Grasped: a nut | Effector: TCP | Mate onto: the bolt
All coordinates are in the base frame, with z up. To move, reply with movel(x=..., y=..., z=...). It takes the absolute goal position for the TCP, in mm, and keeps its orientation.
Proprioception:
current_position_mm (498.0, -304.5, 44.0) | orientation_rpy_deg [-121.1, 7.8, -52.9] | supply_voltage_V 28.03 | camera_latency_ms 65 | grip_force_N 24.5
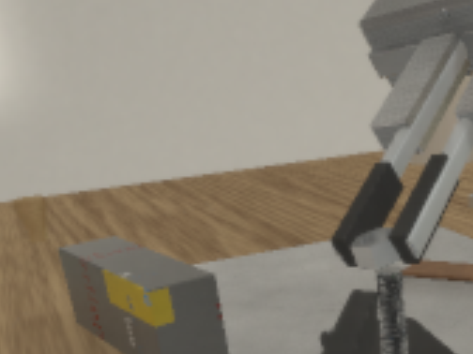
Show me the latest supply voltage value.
28.03 V

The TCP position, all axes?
(498.0, -304.5, 44.0)

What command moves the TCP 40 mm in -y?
movel(x=498.0, y=-344.5, z=44.0)
